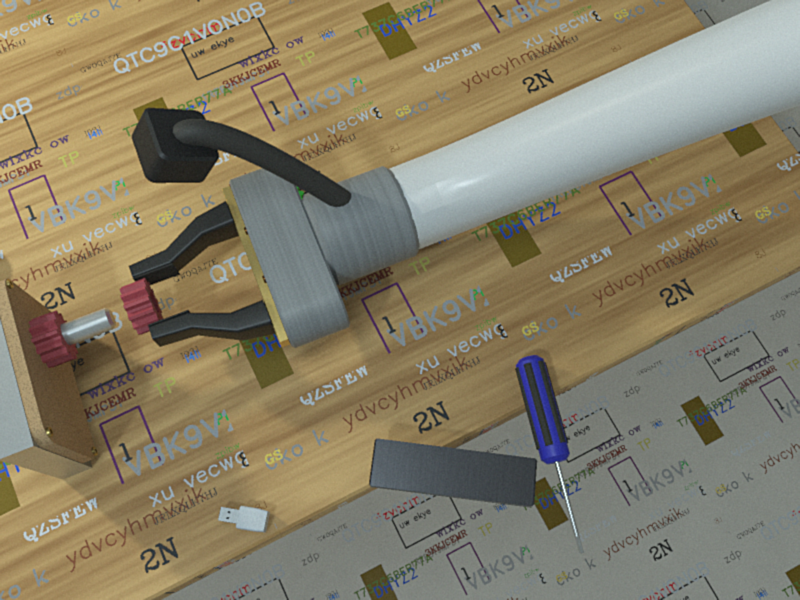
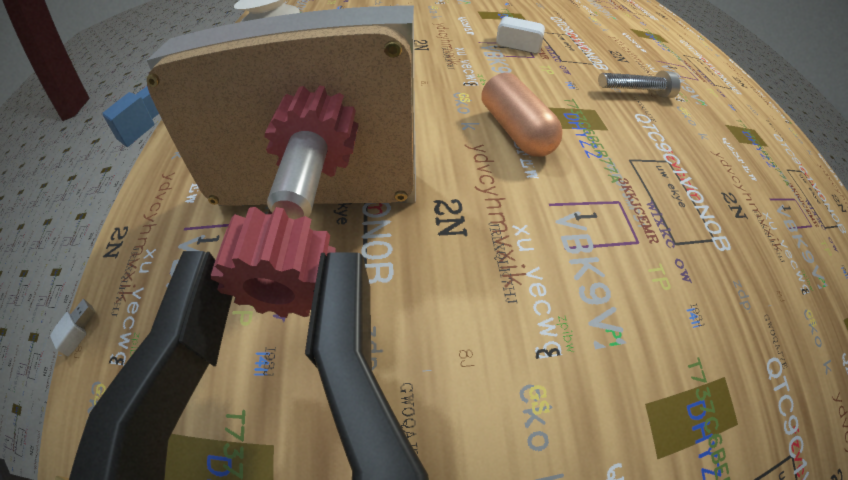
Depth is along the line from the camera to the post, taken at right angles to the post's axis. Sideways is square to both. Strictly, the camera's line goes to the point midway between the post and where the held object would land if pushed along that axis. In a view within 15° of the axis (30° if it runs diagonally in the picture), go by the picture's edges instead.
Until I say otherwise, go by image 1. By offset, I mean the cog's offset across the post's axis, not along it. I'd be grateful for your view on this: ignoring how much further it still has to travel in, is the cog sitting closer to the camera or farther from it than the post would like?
farther

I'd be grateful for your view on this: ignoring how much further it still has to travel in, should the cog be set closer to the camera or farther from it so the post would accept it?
closer
